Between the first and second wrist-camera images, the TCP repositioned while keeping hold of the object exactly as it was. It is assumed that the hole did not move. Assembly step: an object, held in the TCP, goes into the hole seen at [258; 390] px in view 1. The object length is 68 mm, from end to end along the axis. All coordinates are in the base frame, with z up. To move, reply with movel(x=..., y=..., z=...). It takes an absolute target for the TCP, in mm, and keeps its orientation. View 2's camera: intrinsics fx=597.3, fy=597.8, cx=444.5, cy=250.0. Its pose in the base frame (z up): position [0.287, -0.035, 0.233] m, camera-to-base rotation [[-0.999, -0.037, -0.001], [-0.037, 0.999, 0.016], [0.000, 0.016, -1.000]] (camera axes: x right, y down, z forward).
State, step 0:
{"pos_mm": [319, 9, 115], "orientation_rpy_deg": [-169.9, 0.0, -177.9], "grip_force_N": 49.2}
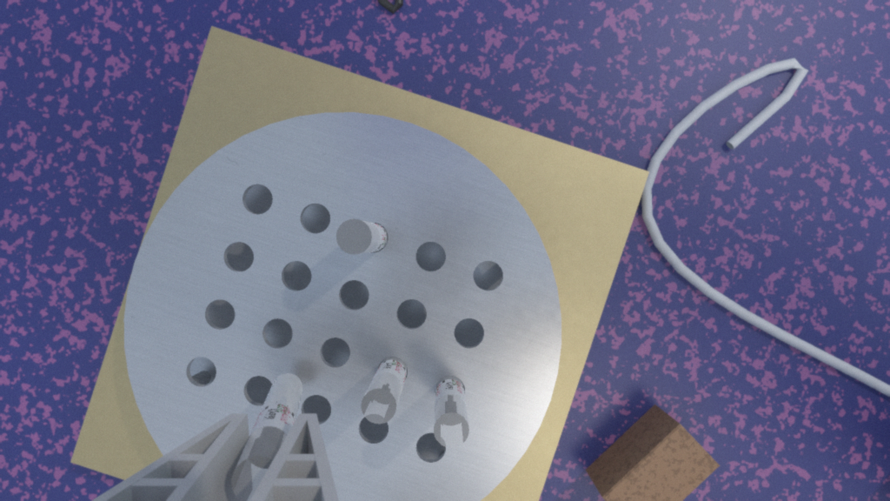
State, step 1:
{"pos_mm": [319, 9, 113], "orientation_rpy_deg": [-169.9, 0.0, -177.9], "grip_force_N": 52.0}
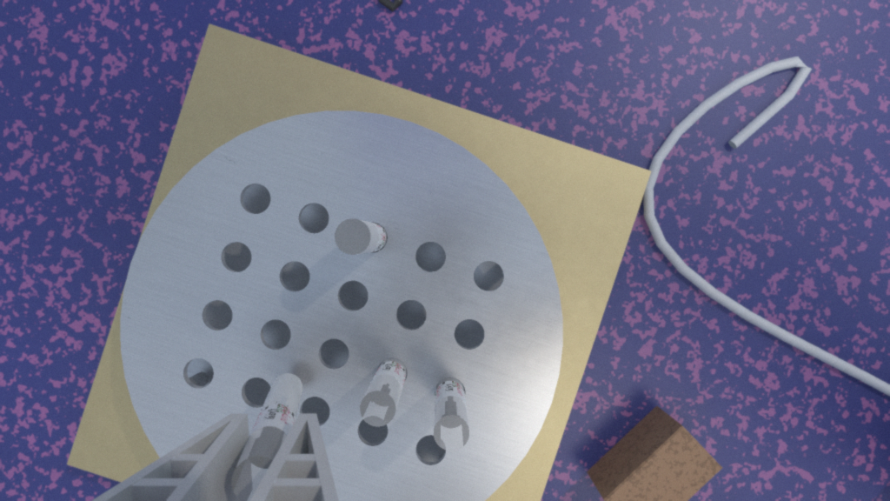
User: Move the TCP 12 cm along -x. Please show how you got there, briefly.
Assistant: Now at [319, 9, 113]
Move by [-120, 0, 0]
x: 319 - 120 = 199
y: 9 + 0 = 9
z: 113 + 0 = 113
Final answer: movel(x=199, y=9, z=113)
